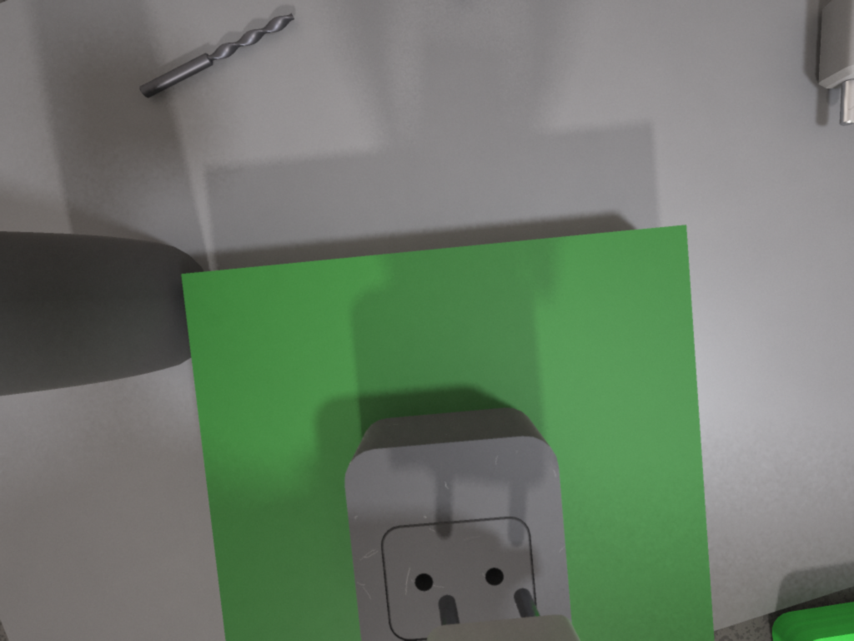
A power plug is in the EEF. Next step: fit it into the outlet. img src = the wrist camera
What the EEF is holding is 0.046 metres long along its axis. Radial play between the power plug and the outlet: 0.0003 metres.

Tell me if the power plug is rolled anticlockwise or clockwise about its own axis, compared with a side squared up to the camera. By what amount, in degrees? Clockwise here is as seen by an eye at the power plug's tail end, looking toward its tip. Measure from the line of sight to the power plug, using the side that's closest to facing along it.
Clockwise, 14°
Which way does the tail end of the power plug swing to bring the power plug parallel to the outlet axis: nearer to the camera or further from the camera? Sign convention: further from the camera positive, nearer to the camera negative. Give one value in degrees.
-3
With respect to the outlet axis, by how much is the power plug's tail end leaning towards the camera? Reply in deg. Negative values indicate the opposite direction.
-3
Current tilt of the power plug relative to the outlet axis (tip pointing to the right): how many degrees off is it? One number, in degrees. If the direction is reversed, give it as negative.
-5
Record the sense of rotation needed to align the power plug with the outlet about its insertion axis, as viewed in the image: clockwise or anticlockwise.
anticlockwise
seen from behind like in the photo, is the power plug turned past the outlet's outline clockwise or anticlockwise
clockwise
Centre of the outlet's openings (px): x=459, y=579
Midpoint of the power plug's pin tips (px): x=484, y=598
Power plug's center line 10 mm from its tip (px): x=493, y=629
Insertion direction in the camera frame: [0.02, -0.05, 1.00]
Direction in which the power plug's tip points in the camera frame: [-0.08, -0.10, 0.99]
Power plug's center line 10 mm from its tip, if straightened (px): x=489, y=627
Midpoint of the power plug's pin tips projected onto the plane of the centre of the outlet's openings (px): x=481, y=577
